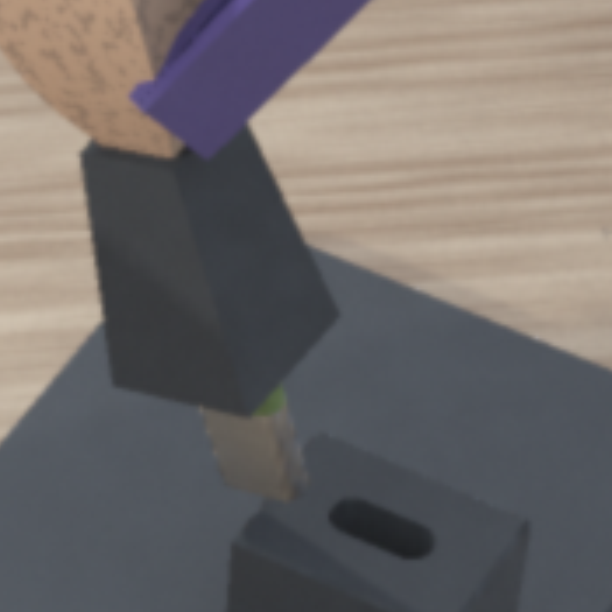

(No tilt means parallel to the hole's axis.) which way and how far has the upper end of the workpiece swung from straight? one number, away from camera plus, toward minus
+7°
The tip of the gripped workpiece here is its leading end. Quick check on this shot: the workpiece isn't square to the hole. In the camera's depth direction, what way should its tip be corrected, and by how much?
Away from the camera, 7°
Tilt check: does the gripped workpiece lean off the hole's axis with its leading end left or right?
right
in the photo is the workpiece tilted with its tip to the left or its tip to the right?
right
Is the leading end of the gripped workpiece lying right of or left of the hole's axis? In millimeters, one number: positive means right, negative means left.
-9.4
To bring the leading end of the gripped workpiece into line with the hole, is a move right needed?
yes
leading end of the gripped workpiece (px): (266, 483)
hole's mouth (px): (382, 528)
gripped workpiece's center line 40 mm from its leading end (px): (138, 61)
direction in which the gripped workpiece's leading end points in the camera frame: [0.27, 0.71, 0.65]
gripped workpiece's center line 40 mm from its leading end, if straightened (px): (298, 95)
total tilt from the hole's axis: 18°
